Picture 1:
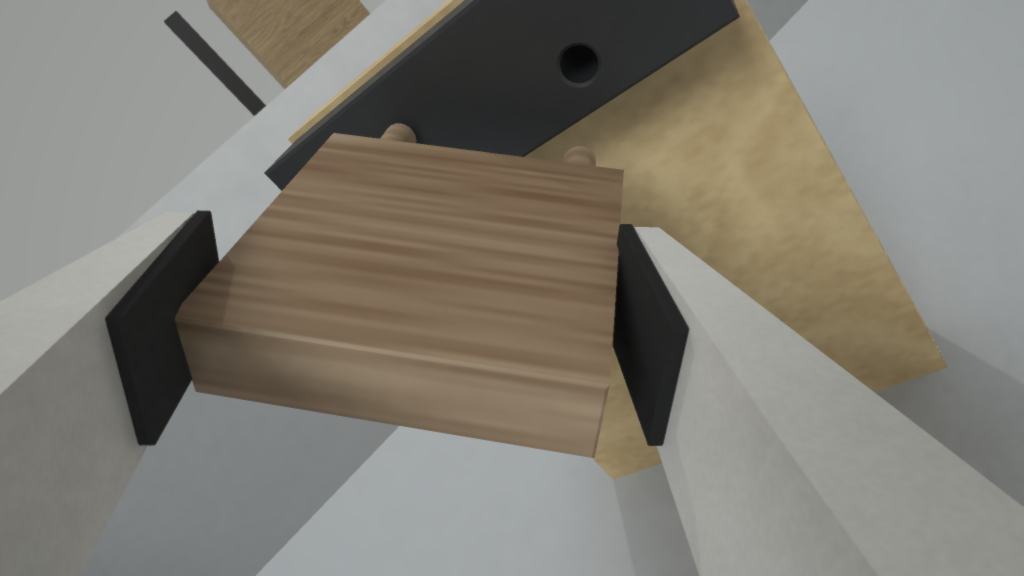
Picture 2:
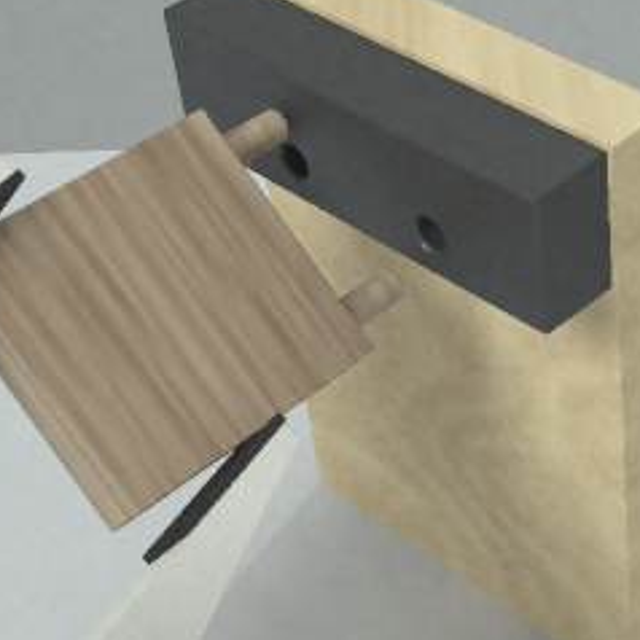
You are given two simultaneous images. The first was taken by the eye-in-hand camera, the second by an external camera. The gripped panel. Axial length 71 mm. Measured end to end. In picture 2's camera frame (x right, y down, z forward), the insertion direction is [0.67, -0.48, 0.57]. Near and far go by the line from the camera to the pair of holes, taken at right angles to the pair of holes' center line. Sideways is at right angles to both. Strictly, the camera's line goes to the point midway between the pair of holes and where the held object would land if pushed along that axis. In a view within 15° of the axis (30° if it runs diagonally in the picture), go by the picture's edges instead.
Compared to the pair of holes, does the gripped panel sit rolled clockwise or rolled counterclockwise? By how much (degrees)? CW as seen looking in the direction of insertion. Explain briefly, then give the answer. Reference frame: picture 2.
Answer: Across its tip, its midline runs from (269, 109) to (404, 296)
Matched to the pair of holes, that would run from (262, 161) to (417, 247)
So it's rolled about 41° clockwise
So: clockwise, 41 degrees
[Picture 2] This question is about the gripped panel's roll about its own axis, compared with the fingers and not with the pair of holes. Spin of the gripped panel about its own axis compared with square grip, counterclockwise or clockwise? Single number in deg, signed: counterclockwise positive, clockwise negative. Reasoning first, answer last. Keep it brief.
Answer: Across its tip, its midline runs from (269, 109) to (404, 296)
Square in the fingers, that would run from (270, 109) to (403, 297)
So it's rolled about 1° counterclockwise
So: 1
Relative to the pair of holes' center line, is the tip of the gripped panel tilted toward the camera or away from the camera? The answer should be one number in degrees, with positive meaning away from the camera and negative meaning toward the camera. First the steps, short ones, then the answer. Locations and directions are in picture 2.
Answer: If it were straight, the gripped panel would be seen about 61° from end-on
It's seen about 61° from end-on
Its back end leans 61 - 61 = 0°
So: 0
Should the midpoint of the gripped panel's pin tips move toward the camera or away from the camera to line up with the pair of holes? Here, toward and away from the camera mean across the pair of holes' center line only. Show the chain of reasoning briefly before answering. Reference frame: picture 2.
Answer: Picture 2: tip at (337, 203), pair of holes at (359, 197)
Picture 1: tip at (489, 148), pair of holes at (502, 118)
Let g be the gap along the axis, d the offset away from picture 2's camera, and s the offset downward in picture 2
s ≈ -1.4 mm
In picture 2 it looks 4.2 mm out along the axis: 0.87 g + 0.5 d = 4.2
In picture 1 it looks 6.6 mm out along the axis: 0.42 g + 0.89 d - 0.2 s = 6.6
Solving: g = 1.0 mm, d = 6.6 mm
So: toward
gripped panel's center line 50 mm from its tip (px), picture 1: (428, 291)
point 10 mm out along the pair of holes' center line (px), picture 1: (493, 139)
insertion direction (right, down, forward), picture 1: [0.16, -0.59, 0.79]
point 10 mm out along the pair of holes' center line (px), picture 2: (320, 222)
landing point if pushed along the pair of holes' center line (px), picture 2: (341, 200)
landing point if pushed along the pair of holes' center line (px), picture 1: (490, 146)
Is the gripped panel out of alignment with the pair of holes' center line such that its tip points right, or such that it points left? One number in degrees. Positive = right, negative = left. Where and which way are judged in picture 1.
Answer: 0
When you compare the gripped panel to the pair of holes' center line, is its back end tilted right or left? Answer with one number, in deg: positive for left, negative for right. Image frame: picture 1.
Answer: 0
